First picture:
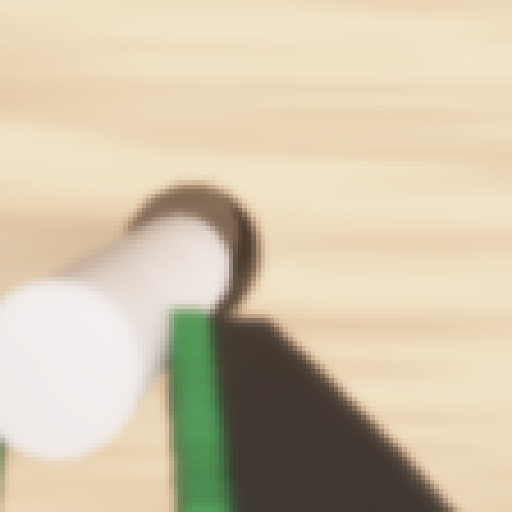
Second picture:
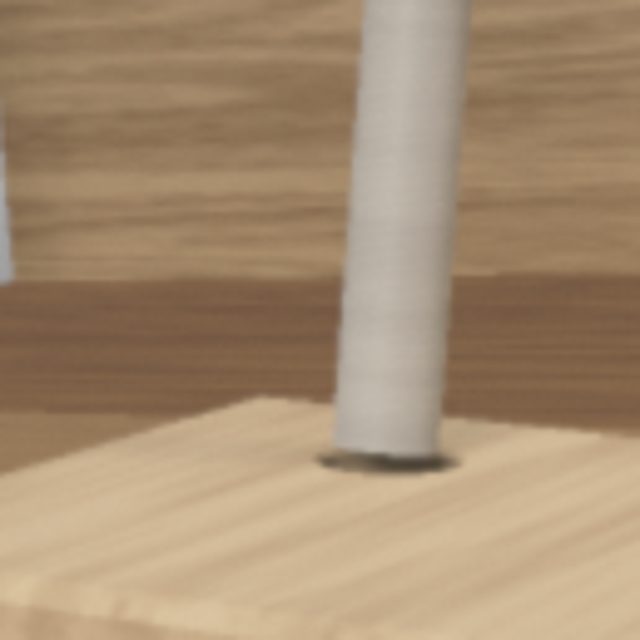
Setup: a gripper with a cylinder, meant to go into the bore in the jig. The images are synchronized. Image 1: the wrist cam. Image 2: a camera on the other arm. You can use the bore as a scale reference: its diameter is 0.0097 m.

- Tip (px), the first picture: [177, 267]
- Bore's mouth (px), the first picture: [192, 253]
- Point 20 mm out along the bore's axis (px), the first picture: [204, 276]
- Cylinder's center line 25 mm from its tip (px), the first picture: [147, 292]
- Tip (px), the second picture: [385, 447]
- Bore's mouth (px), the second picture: [390, 459]
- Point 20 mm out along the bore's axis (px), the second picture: [392, 169]
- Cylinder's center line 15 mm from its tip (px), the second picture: [401, 231]
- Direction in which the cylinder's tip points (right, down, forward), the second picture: [-0.08, 0.99, 0.12]
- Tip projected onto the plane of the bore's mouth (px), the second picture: [385, 455]
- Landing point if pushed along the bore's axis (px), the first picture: [177, 266]
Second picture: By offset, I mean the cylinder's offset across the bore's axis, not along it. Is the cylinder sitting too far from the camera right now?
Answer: Yes
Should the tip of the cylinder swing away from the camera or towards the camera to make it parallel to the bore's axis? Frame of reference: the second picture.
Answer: Away
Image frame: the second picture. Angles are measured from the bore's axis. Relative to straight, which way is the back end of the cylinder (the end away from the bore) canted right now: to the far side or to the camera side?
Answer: Far side
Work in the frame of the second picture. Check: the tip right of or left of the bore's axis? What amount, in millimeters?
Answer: 0.3 mm left
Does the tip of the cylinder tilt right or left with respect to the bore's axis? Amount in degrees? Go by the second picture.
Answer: 4 degrees left
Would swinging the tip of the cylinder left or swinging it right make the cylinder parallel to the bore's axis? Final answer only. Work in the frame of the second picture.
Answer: Right
